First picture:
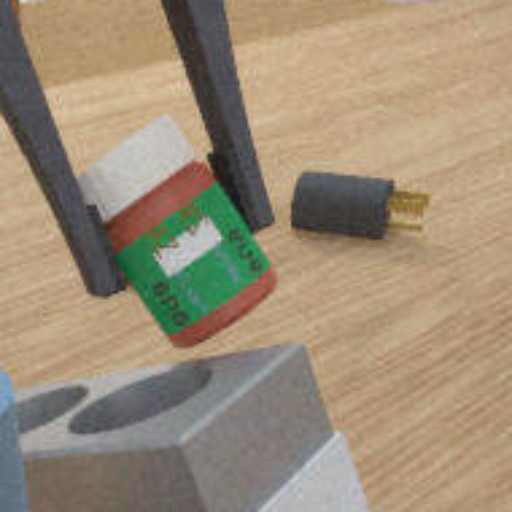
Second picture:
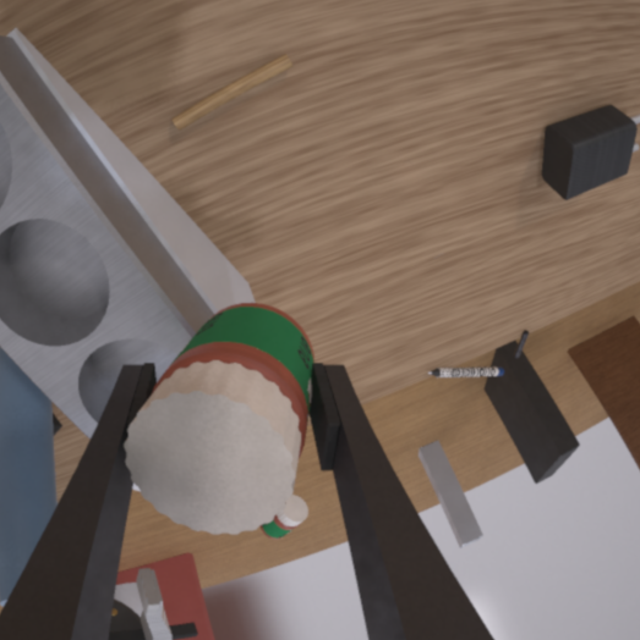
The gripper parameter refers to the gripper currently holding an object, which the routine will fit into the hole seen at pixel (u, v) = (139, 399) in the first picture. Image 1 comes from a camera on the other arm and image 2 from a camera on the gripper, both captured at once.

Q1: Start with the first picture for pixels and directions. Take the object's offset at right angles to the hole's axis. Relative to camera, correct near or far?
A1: Near
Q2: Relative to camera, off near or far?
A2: Far
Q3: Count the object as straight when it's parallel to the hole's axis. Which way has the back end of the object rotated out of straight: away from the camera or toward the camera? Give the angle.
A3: Away from the camera, 5°
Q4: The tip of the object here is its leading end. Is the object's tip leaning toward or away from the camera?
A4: It's leaning toward the camera.
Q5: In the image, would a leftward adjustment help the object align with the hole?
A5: Yes
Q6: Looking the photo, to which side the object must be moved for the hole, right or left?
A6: Left
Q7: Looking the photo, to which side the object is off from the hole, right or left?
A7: Right
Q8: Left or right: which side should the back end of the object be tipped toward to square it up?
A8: Right
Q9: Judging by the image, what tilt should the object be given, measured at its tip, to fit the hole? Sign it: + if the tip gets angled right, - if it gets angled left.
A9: -14°
